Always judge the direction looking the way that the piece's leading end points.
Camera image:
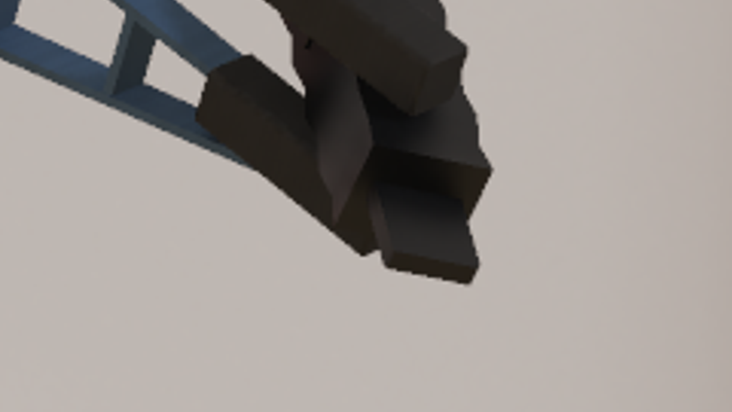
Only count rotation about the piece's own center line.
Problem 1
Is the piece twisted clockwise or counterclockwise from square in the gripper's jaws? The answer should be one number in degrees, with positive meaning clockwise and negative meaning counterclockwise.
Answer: -6.6
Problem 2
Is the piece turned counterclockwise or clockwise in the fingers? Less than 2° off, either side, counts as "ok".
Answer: counterclockwise
